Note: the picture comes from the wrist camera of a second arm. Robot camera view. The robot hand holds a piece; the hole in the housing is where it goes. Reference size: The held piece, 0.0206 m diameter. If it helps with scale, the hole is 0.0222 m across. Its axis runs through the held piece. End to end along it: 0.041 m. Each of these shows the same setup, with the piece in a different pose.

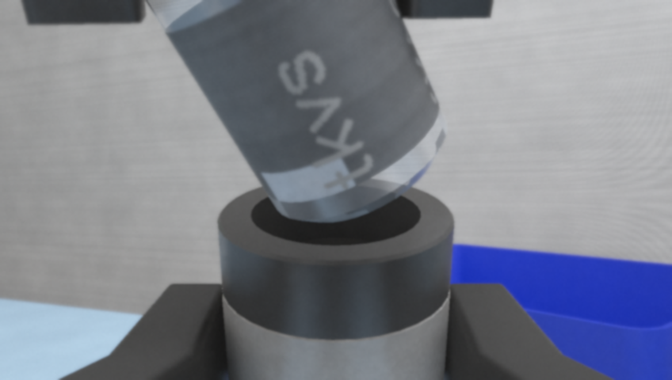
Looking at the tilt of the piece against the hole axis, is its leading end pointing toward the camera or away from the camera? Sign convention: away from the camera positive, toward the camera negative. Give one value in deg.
11
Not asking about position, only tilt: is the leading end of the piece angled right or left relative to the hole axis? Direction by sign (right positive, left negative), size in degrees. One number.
26
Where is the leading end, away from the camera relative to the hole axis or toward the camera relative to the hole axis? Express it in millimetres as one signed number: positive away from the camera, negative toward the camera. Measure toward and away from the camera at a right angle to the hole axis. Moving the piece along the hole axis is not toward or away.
-10.0
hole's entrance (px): (335, 210)
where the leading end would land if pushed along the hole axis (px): (364, 242)
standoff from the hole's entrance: 8.3 mm

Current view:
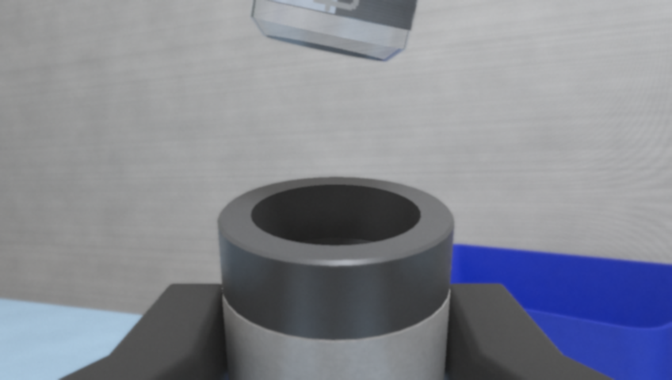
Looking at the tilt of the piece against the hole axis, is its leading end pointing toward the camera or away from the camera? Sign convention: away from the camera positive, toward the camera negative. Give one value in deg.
-3
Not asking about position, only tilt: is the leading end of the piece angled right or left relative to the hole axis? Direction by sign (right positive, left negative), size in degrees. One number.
-12
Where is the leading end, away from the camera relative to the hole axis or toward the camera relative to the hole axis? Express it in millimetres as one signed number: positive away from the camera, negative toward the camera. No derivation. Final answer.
6.5
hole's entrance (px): (335, 210)
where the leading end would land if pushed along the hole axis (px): (326, 194)
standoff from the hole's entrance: 20.3 mm

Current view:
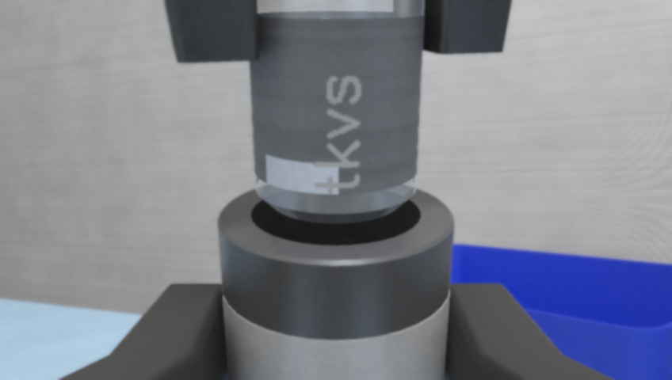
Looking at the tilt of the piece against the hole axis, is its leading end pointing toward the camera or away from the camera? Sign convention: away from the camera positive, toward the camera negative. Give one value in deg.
0
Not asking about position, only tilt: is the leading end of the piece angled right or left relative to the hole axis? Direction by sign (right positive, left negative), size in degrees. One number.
0
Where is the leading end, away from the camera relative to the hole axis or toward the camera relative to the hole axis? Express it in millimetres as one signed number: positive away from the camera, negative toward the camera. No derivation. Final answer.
0.0
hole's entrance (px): (335, 210)
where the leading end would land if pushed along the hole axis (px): (335, 210)
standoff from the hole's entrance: 1.6 mm

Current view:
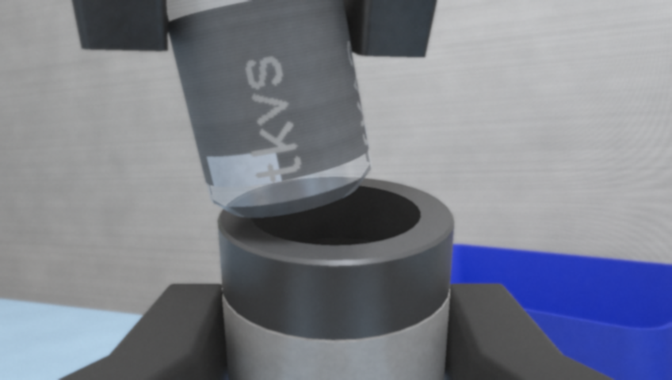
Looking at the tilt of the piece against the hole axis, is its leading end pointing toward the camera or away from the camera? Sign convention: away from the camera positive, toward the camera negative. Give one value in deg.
-5
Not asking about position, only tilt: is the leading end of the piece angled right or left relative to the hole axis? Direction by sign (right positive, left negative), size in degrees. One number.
10
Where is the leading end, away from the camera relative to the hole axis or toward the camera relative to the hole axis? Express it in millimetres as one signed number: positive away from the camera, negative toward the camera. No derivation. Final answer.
-1.6
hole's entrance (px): (335, 210)
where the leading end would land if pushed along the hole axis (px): (295, 215)
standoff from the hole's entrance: 2.8 mm

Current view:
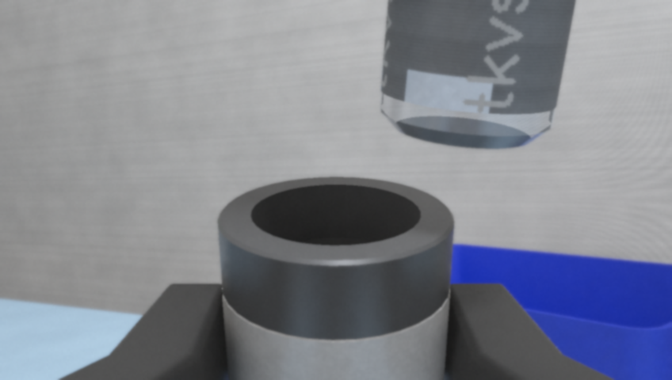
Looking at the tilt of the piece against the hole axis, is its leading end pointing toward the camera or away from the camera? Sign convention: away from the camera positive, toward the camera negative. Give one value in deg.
0
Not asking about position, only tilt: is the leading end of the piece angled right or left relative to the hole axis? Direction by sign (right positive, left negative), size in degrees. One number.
-3
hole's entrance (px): (335, 210)
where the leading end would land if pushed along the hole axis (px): (455, 214)
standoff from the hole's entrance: 11.1 mm

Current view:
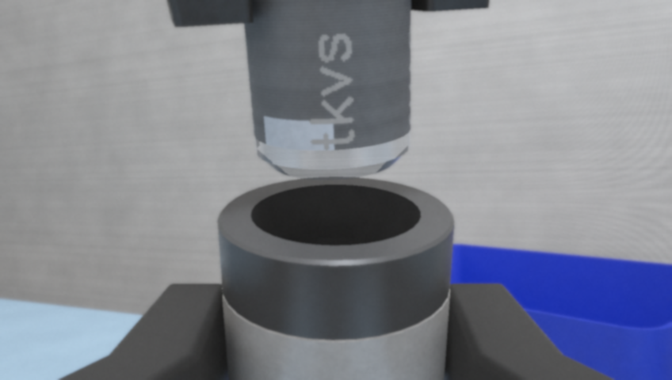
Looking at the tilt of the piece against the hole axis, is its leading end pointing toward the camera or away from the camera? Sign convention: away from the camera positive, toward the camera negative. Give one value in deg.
1
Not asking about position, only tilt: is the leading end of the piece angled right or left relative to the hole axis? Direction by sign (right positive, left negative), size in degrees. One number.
2
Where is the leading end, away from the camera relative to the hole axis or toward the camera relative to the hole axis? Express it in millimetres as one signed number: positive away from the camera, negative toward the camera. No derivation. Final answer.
4.4
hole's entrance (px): (335, 210)
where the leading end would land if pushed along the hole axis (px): (333, 199)
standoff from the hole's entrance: 5.6 mm

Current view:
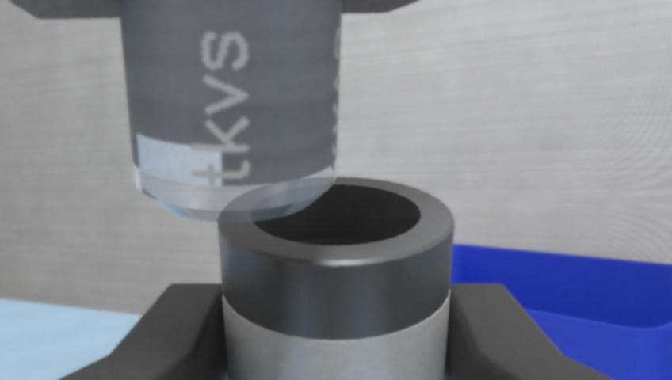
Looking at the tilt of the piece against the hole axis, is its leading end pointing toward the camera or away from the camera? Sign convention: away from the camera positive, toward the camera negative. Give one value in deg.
1
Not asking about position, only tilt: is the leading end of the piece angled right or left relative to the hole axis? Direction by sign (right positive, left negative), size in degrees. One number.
-2
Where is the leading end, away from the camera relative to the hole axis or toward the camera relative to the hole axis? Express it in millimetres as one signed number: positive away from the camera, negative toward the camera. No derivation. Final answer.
-12.2
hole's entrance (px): (335, 210)
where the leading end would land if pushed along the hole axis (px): (242, 253)
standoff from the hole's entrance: 7.2 mm
